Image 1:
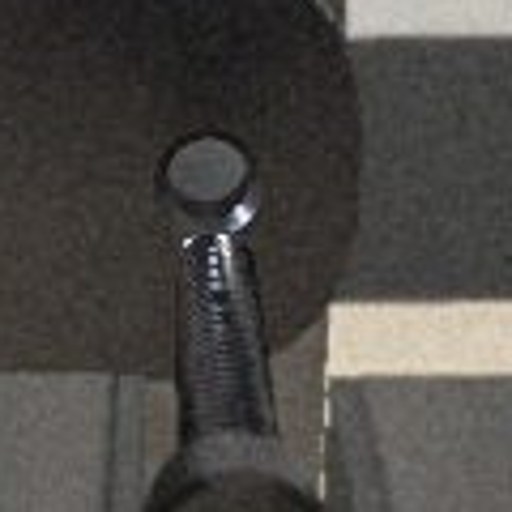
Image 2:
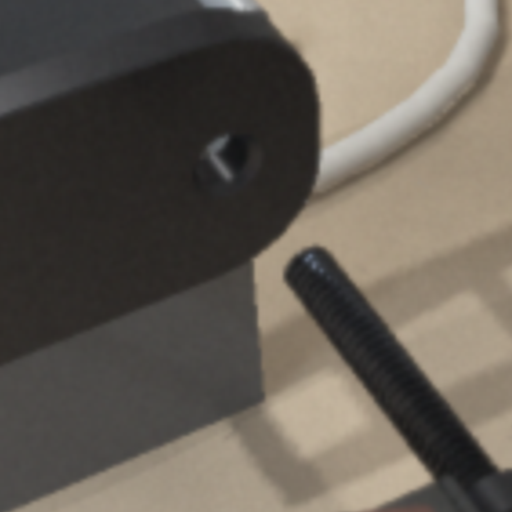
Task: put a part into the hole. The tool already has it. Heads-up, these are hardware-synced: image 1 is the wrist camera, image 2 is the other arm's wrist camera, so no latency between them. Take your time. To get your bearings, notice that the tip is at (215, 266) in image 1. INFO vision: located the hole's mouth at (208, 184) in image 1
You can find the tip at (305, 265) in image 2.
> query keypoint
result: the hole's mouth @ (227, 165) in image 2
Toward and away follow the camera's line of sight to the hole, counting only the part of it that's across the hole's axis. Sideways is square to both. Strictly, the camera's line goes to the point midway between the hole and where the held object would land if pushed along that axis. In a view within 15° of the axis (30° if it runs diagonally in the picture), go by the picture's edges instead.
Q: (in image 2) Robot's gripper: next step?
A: It's lined up and straight, so slide it straight in.
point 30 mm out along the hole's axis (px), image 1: (217, 326)
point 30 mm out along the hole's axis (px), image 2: (355, 331)
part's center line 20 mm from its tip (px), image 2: (399, 387)
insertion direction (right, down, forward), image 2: [-0.45, -0.63, 0.63]
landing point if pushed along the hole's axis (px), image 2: (228, 165)
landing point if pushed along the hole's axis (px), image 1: (209, 184)
